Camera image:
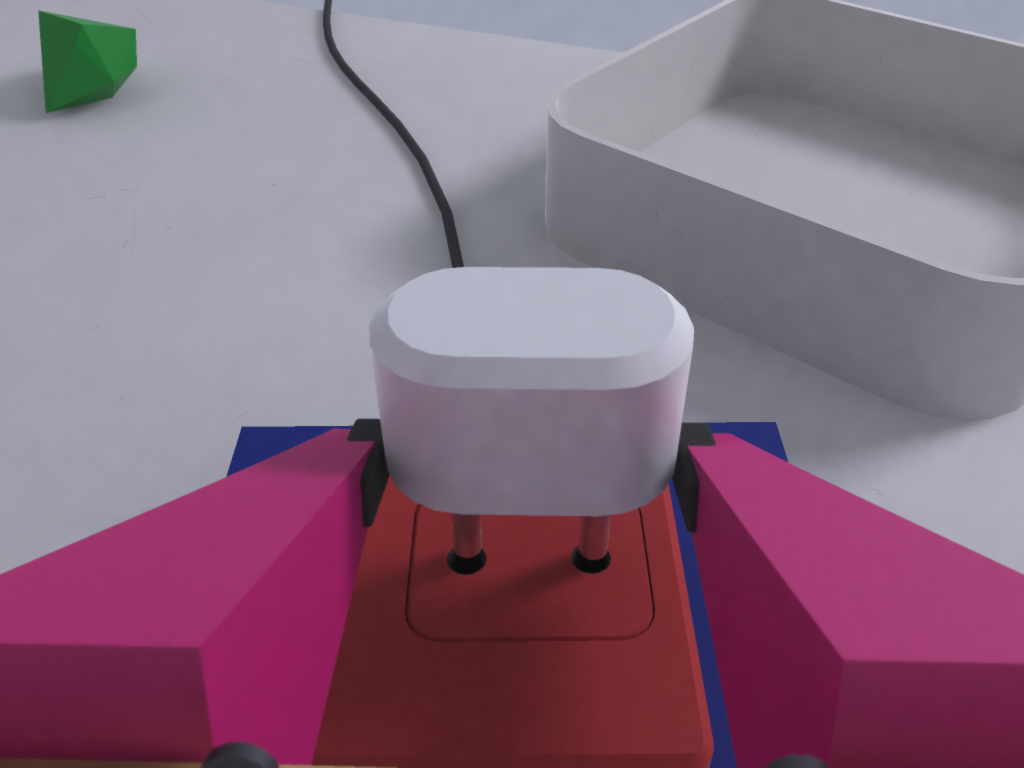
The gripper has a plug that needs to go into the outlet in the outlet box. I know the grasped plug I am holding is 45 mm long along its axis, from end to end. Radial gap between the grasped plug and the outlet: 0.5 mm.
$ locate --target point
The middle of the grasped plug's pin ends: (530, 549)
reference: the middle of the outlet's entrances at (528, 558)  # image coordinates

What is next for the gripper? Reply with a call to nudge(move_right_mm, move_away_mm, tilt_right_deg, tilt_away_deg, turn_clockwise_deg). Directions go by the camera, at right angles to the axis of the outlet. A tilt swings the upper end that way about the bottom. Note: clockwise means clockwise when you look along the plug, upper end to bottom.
nudge(-0.2, -0.1, 0, 0, -2)
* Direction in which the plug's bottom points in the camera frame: [0.01, 0.75, 0.66]
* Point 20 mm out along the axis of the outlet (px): (528, 467)
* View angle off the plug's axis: 39 degrees
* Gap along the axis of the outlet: 2 mm
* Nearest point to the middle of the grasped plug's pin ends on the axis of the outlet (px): (528, 550)
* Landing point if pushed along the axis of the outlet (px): (530, 557)
